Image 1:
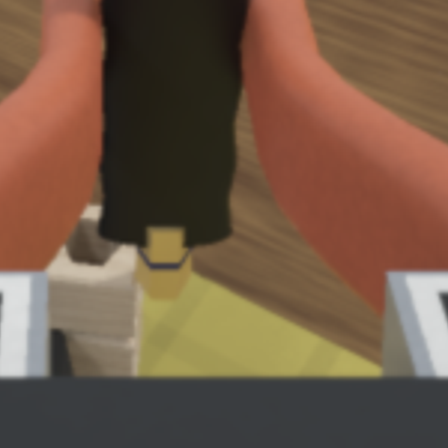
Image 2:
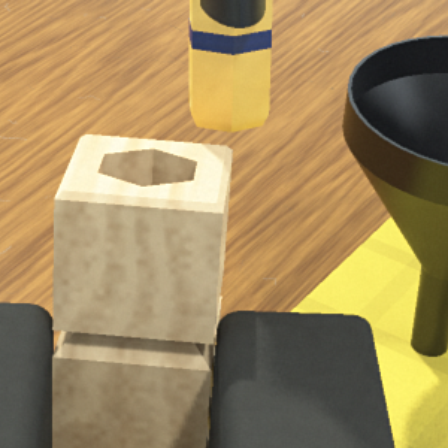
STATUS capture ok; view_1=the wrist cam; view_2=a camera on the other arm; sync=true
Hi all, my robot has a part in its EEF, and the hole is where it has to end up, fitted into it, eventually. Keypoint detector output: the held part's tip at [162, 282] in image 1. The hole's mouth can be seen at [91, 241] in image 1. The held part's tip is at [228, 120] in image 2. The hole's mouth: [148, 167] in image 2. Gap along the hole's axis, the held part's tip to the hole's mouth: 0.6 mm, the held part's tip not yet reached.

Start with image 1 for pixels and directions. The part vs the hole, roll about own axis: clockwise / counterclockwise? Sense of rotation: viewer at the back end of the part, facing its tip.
counterclockwise

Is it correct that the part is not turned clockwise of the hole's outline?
Yes

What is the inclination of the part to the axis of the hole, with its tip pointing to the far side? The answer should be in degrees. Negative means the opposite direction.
-3

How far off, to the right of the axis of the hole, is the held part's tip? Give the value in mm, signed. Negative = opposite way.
7.3

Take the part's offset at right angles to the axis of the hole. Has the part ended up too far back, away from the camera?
No

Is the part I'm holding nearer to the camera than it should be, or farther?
It's nearer than it should be.
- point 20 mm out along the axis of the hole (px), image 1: [91, 110]
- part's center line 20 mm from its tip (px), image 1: [168, 141]
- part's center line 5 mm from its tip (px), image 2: [229, 40]
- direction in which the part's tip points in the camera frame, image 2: [0.00, 0.86, 0.51]
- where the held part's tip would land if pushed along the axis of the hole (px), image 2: [227, 129]
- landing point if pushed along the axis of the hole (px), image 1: [162, 286]
